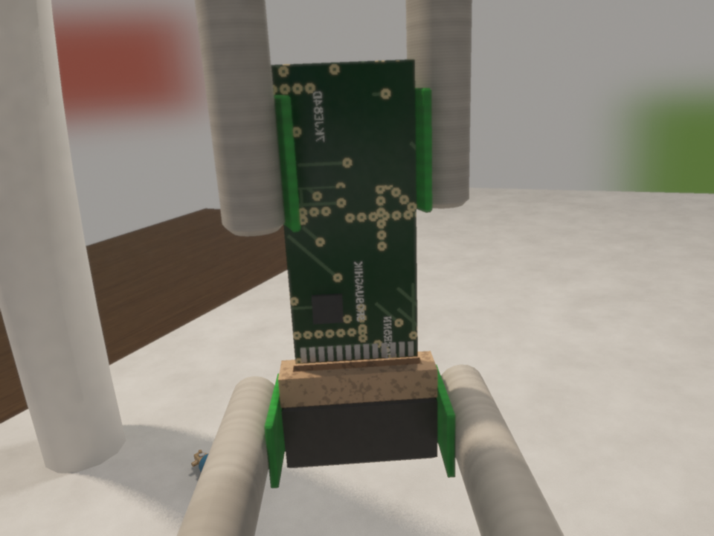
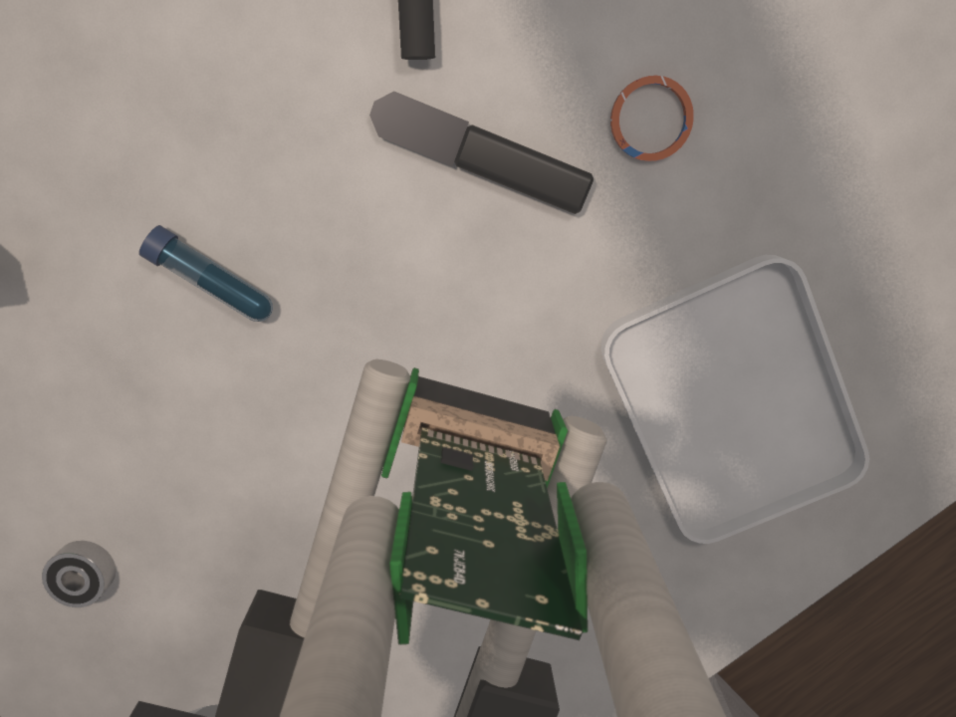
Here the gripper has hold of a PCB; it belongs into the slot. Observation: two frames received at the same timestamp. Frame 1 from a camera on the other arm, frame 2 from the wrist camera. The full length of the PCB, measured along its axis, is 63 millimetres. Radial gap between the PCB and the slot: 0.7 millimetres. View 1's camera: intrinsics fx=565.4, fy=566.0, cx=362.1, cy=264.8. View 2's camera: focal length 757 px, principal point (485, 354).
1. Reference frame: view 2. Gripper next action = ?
It's lined up and straight, so guide it straight in.
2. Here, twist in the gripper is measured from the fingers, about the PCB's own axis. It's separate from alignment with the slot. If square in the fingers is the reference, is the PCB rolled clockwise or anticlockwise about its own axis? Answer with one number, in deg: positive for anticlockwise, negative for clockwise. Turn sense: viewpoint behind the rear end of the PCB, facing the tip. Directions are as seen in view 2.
-19.7
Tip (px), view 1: (356, 359)
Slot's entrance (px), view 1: (357, 364)
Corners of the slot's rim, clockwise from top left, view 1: (293, 365), (419, 357), (422, 363), (292, 372)
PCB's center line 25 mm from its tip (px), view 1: (351, 253)
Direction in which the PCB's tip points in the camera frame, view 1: [0.04, 0.95, 0.31]
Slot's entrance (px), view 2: (480, 444)
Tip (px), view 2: (480, 446)
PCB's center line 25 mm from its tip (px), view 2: (483, 496)
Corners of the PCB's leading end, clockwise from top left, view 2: (422, 427), (539, 458), (537, 464), (420, 433)
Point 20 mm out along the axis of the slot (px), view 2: (482, 482)
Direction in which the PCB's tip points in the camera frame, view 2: [-0.03, -0.28, 0.96]
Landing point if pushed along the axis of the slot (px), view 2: (480, 444)
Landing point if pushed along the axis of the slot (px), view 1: (357, 364)
